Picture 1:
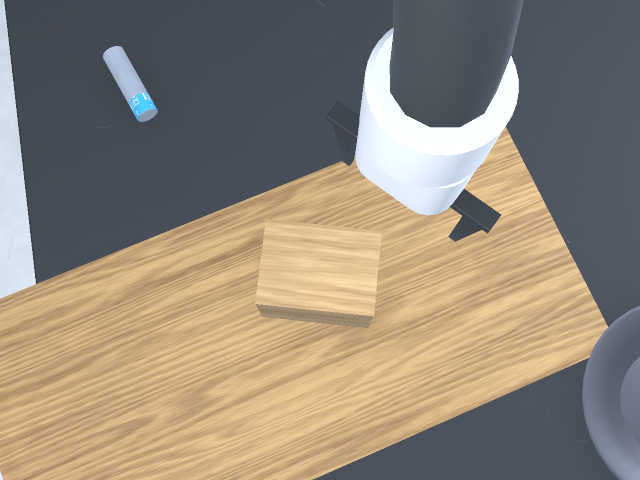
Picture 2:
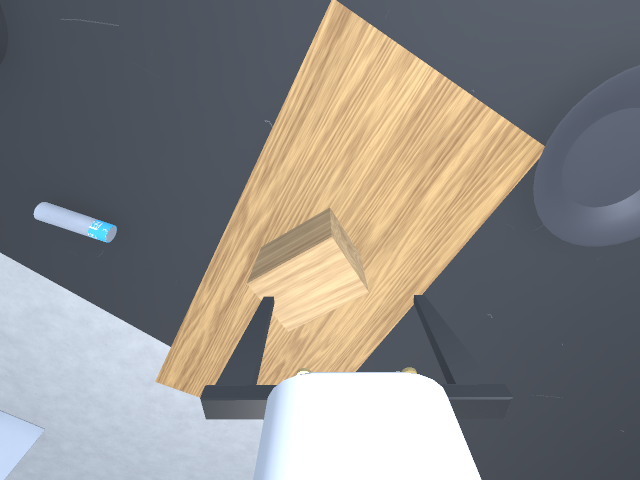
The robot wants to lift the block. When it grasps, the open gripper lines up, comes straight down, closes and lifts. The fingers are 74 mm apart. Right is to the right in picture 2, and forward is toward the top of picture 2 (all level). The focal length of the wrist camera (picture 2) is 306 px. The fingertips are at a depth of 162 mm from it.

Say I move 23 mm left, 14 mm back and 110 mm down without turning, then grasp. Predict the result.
It slips out as the fingers close.
